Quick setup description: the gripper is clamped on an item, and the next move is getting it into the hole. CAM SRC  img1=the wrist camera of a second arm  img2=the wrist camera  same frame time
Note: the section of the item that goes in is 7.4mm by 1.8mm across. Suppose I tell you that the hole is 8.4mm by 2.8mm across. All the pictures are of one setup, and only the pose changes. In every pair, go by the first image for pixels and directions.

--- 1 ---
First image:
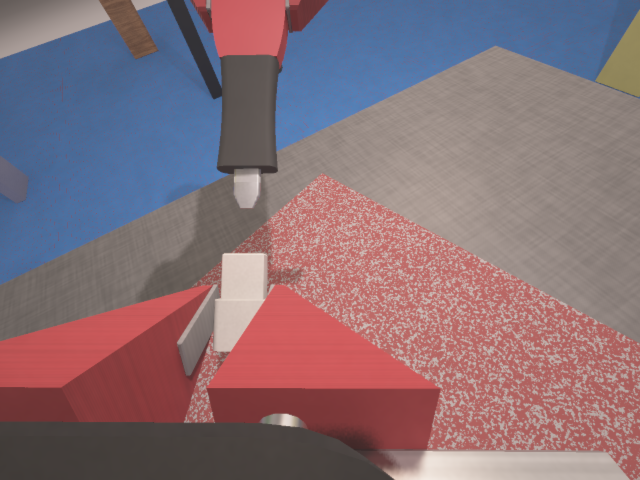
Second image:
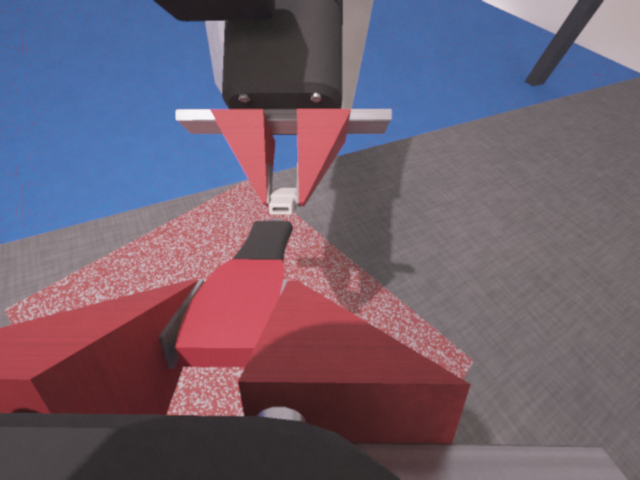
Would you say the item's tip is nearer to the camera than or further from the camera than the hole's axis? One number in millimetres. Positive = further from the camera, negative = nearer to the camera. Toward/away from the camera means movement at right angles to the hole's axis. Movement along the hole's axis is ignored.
0.0
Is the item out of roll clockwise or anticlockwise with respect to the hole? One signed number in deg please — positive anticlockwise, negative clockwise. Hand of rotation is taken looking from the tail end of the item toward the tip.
0.0
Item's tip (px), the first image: (246, 208)
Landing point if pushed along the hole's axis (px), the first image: (245, 253)
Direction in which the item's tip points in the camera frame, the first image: [0.00, 0.99, -0.11]
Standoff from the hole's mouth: 12.4 mm

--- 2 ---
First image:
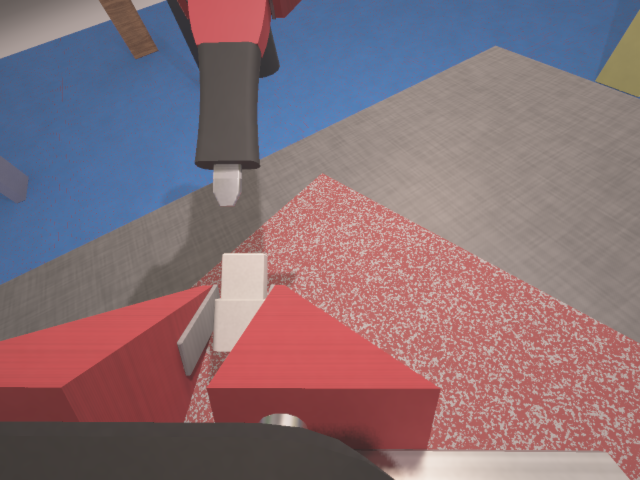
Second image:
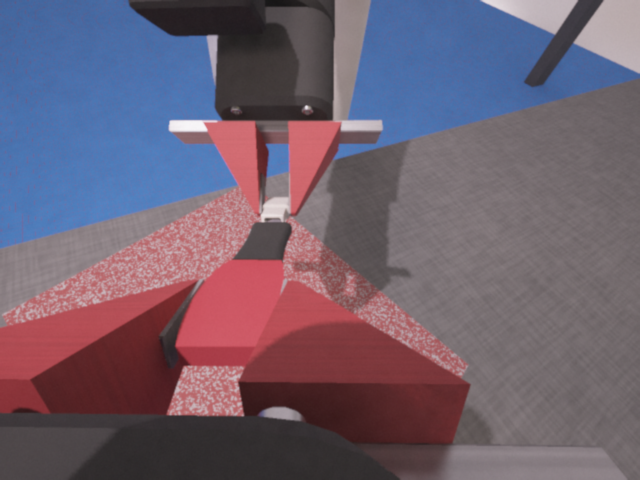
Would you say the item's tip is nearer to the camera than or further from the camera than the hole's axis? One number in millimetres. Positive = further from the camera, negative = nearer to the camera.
-3.2
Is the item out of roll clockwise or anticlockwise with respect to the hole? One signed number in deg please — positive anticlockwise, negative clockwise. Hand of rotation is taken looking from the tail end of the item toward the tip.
0.0
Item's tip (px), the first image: (227, 206)
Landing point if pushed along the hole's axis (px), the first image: (225, 253)
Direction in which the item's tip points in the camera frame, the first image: [0.01, 1.00, -0.09]
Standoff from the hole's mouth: 12.0 mm

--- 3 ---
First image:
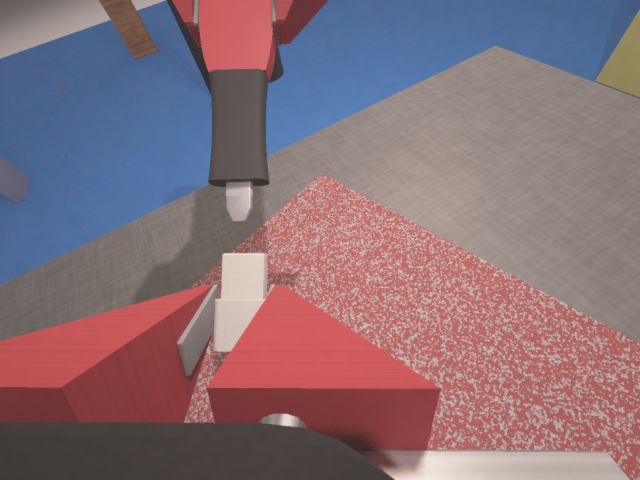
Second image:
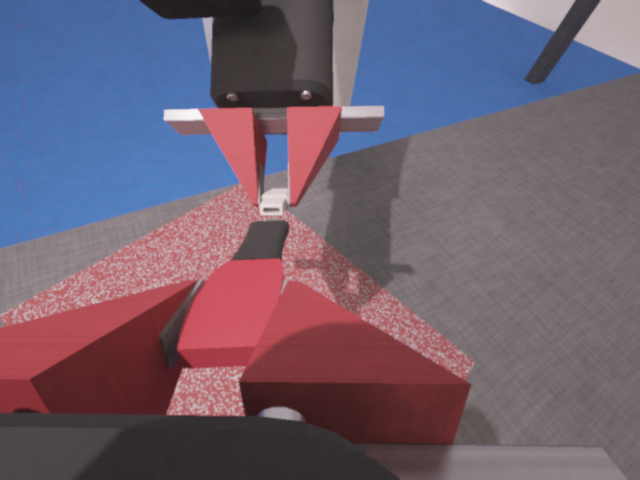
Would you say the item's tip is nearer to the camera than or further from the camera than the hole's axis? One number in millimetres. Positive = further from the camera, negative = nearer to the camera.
1.5
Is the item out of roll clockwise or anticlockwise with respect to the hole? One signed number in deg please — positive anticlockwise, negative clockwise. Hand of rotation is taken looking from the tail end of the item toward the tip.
1.5
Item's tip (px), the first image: (239, 221)
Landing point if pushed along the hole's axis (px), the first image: (238, 254)
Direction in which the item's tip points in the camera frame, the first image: [0.03, 0.99, -0.11]
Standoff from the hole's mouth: 9.0 mm

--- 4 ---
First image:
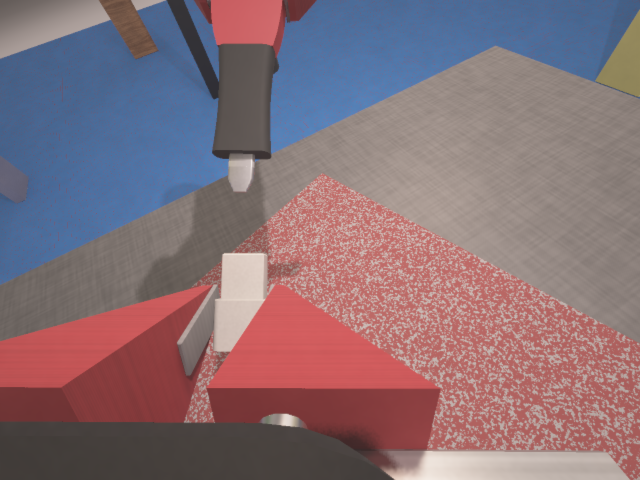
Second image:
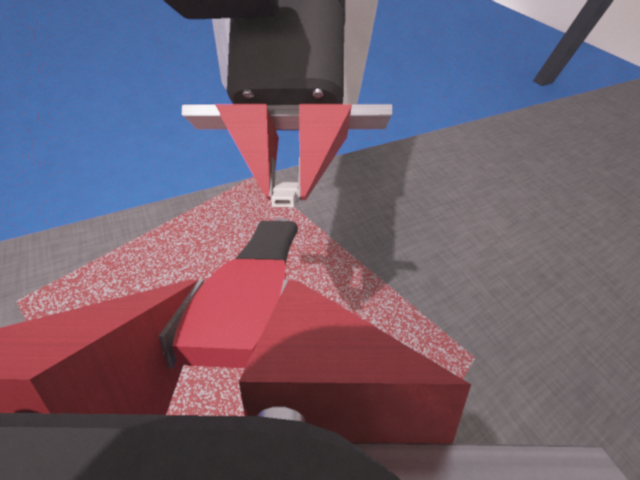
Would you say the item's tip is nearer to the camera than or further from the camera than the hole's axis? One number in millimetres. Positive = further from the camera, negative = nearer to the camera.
2.7
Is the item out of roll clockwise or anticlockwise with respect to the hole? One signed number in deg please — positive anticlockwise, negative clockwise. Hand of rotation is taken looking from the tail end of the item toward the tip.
0.0
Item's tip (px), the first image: (240, 191)
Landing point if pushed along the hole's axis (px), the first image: (238, 254)
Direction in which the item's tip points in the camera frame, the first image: [-0.02, 0.99, -0.10]
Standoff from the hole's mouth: 17.5 mm

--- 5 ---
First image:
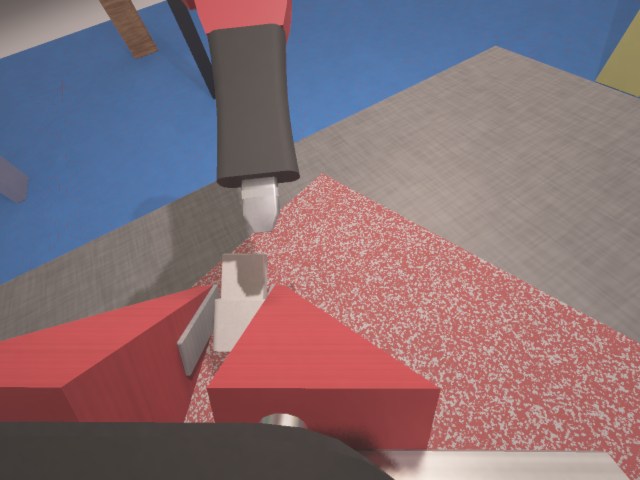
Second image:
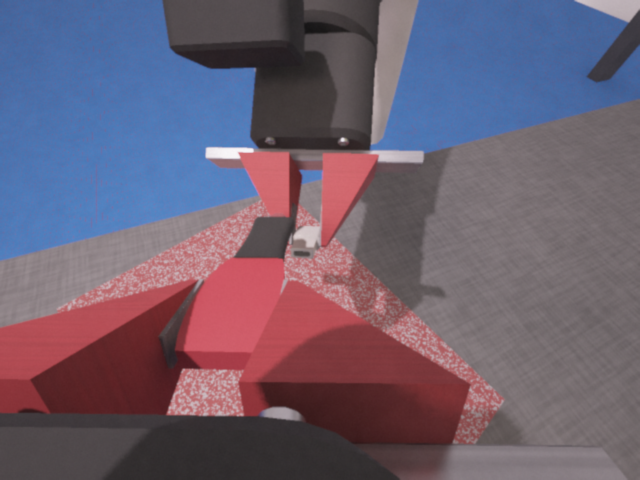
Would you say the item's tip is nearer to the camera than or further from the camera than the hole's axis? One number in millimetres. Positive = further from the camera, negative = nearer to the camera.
-22.3
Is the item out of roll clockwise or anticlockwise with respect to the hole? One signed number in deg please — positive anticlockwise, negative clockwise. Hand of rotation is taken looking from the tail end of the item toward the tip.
0.0
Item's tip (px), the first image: (263, 232)
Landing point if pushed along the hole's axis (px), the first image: (263, 247)
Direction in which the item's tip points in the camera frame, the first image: [0.11, 0.99, -0.13]
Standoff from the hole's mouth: 3.0 mm
